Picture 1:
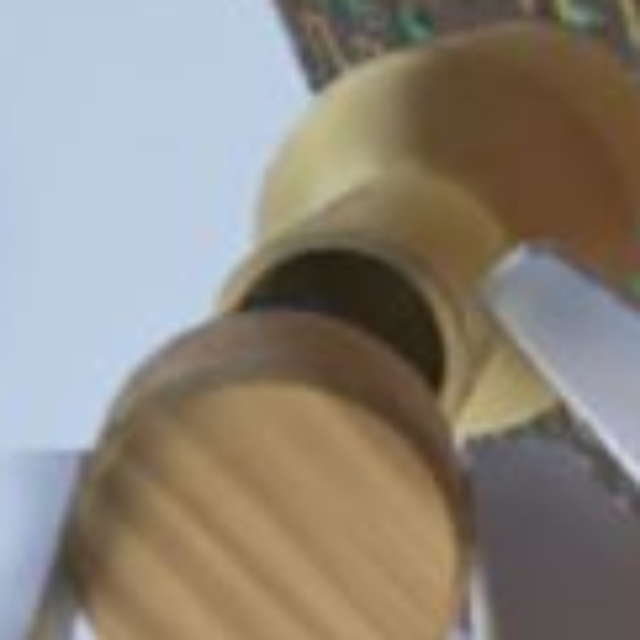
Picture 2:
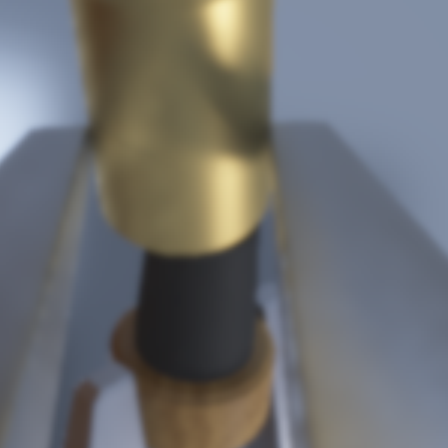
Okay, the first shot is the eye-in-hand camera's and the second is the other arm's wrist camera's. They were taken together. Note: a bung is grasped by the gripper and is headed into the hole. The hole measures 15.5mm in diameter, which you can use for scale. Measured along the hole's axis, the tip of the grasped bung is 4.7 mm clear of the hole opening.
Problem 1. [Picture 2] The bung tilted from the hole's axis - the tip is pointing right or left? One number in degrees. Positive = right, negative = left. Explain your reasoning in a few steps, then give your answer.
Tip at (205, 215)
30 mm back along its center line: (188, 401)
If it were straight, that would be at (211, 369)
The difference has a component of 25.1 px left
At about 7.59 px/mm, that's 25.1 / 7.59 = 3.3 mm
Its back end leans asin(3.3 / 30) = 6° that way, so its tip points right
Answer: 6
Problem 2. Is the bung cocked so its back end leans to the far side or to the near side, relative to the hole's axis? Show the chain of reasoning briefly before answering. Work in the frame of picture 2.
Tip at (205, 215)
30 mm back along its center line: (188, 401)
If it were straight, that would be at (211, 369)
The difference has a component of 33.7 px to the near side
At about 6.43 px/mm, that's 33.7 / 6.43 = 5.2 mm
Its back end leans asin(5.2 / 30) = 10° that way, so its tip points to the far side
Answer: Near side
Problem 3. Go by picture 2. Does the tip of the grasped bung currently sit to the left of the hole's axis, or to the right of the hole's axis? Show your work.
Tip at (205, 215), hole at (184, 192)
Gap along the axis ≈ 4.7 mm
Pushed straight in, it lands at (203, 186)
Its miss has a component of 19.0 px right
Scale that way ≈ 9.21 px/mm
Offset = 19.0 / 9.21 = 2.1 mm
Answer: Right
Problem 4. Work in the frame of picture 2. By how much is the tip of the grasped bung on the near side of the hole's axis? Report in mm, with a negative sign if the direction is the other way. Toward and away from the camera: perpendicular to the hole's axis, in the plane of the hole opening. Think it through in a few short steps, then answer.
Picture 2: tip at (205, 215), hole at (184, 192)
Picture 1: tip at (288, 384), hole at (334, 361)
Let g be the gap along the axis, d the offset away from picture 2's camera, and s the offset to the right in picture 2
s ≈ 2.1 mm
In picture 2 it looks 2.7 mm out along the axis: 0.7 g - 0.71 d + 0.01 s = 2.7
In picture 1 it looks -1.1 mm across the axis (right is positive): -0.99 d - 0.16 s = -1.1
Solving: g = 4.6 mm, d = 0.8 mm
Answer: -0.8
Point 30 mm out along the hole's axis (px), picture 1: (218, 483)
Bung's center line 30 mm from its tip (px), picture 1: (269, 561)
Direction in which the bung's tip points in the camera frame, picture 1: [0.00, -0.39, 0.92]
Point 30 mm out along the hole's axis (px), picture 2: (195, 354)
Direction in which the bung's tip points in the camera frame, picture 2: [0.08, -0.81, -0.58]
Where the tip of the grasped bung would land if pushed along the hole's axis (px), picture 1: (303, 368)
